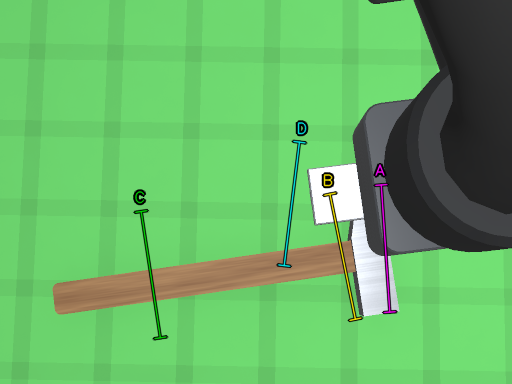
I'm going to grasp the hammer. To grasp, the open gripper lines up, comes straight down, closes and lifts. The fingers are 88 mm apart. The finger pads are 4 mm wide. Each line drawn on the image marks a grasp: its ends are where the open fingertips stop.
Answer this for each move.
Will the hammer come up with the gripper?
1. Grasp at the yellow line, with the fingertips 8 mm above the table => Yes
